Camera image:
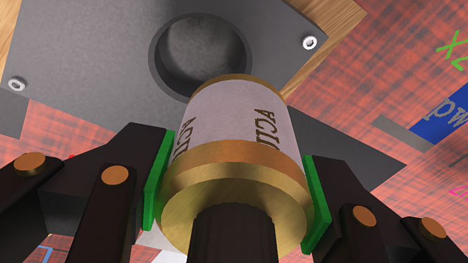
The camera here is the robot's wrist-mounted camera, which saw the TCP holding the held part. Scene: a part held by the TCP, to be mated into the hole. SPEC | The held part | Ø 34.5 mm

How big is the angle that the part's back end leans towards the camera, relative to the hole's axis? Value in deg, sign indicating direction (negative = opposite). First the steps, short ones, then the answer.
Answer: If it were straight, the part would be seen about 39° from end-on
It's seen about 35° from end-on
Its back end leans 39 - 35 = 4° nearer to the camera, so its leading end points further from the camera
Answer: 4

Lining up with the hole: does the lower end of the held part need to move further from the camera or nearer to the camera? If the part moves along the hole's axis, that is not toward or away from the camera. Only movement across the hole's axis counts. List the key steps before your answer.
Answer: Leading end at (236, 115), hole at (201, 64)
Gap along the axis ≈ 19.2 mm
Pushed straight in, it lands at (233, 86)
Its miss has a component of 22.7 px further from the camera
Scale that way ≈ 2.2 px/mm
Offset = 22.7 / 2.2 = 10.3 mm
Answer: nearer

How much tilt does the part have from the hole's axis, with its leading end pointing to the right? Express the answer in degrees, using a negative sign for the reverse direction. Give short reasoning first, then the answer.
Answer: Leading end at (236, 115)
30 mm back along its center line: (234, 185)
If it were straight, that would be at (246, 190)
The difference has a component of 11.4 px to the left
At about 3.99 px/mm, that's 11.4 / 3.99 = 2.9 mm
Its back end leans asin(2.9 / 30) = 6° that way, so its leading end points to the right
Answer: 6

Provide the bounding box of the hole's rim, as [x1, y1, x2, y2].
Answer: [153, 18, 247, 101]

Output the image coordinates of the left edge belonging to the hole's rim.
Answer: (153, 65)

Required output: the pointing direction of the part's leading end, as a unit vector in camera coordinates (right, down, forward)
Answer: [0.03, -0.50, 0.86]

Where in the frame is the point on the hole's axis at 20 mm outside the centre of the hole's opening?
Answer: (199, 93)

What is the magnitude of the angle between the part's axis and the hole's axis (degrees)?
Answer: 7 degrees
